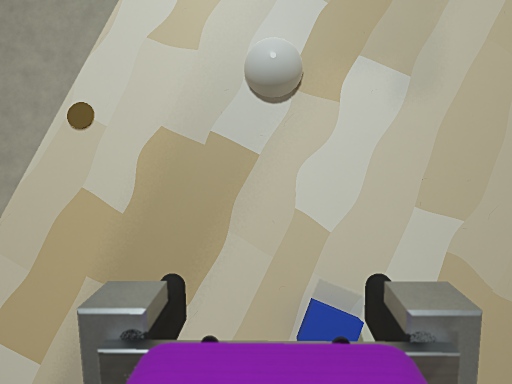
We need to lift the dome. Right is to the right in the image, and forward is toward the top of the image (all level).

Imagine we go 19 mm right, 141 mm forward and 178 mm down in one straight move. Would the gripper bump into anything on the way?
Yes
